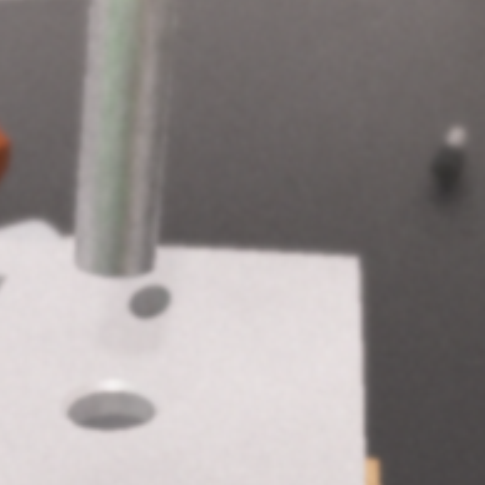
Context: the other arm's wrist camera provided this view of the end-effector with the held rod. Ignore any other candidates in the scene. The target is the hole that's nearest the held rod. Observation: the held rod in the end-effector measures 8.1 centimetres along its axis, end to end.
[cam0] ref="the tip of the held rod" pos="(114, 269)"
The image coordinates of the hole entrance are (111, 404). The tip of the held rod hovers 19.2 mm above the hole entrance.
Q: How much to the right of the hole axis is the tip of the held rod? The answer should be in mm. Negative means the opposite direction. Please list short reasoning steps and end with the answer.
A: Tip at (114, 269), hole at (111, 404)
Gap along the axis ≈ 19.2 mm
Pushed straight in, it lands at (118, 414)
Its miss has a component of 6.6 px to the right
Scale that way ≈ 8.11 px/mm
Offset = 6.6 / 8.11 = 0.8 mm
Answer: 0.8

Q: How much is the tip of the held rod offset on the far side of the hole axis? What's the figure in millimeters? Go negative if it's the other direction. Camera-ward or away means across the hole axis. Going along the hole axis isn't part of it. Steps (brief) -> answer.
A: Tip at (114, 269), hole at (111, 404)
Gap along the axis ≈ 19.2 mm
Pushed straight in, it lands at (118, 414)
Its miss has a component of 10.3 px nearer to the camera
Scale that way ≈ 3.99 px/mm
Offset = 10.3 / 3.99 = 2.6 mm
Answer: -2.6

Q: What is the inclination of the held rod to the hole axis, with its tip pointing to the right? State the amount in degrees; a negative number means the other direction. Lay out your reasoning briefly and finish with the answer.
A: Tip at (114, 269)
30 mm back along its center line: (133, 6)
If it were straight, that would be at (108, 8)
The difference has a component of 26.0 px to the right
At about 9.37 px/mm, that's 26.0 / 9.37 = 2.8 mm
Its top leans asin(2.8 / 30) = 5° that way, so its tip points to the left
Answer: -5

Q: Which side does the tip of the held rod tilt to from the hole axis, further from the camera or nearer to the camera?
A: nearer

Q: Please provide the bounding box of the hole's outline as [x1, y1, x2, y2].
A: [67, 383, 155, 427]

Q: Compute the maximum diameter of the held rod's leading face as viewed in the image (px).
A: 72 px

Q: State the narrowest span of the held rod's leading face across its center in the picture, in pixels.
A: 20 px
